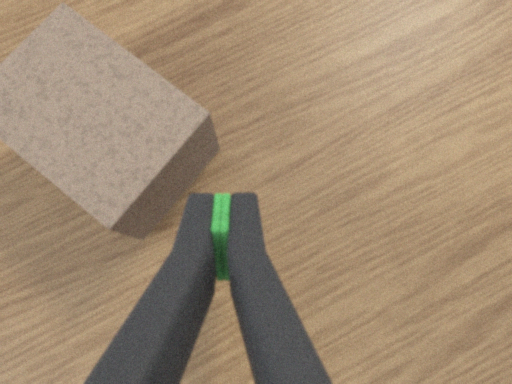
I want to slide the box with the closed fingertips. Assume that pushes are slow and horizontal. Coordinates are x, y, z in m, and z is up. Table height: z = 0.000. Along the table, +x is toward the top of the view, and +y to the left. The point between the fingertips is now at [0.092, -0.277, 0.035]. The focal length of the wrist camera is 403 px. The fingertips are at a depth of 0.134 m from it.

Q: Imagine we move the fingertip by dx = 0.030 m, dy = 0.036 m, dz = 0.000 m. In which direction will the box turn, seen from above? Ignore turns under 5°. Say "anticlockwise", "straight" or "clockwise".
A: straight

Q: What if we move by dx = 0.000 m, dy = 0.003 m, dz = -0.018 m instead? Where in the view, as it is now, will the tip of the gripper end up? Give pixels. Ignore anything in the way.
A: [220, 225]

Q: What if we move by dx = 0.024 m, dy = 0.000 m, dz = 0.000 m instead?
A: [225, 150]

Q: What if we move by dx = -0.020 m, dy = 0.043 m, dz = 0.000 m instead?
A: [89, 280]

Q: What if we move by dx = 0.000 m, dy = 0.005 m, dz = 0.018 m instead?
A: [202, 210]

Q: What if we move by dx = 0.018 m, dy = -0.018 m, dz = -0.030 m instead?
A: [275, 186]

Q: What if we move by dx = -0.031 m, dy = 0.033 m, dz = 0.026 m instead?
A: [86, 324]
